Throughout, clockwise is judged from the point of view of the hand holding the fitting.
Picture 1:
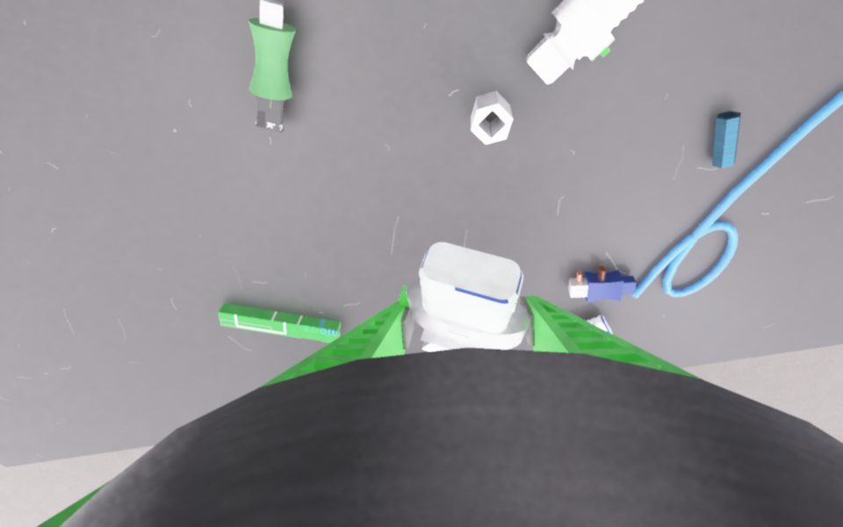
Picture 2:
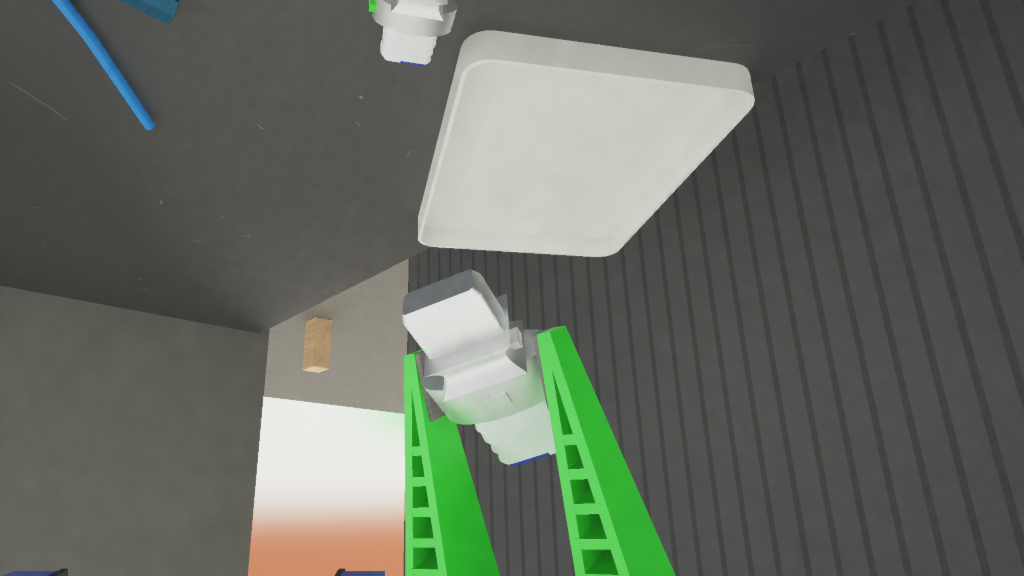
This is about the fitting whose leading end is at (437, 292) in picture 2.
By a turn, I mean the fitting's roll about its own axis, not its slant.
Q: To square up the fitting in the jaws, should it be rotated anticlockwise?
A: yes
